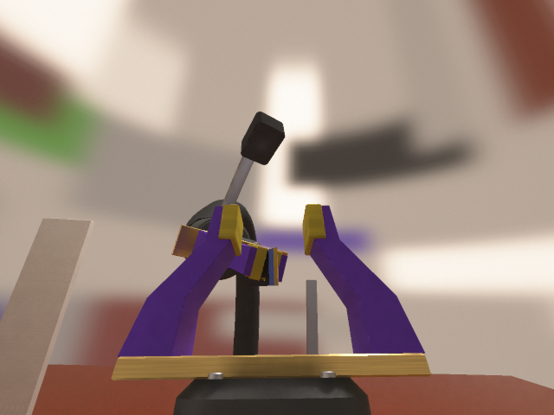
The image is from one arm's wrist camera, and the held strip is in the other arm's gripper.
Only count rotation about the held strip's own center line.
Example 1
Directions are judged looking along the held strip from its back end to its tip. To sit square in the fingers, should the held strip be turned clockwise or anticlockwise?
anticlockwise
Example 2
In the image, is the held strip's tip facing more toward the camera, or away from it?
toward
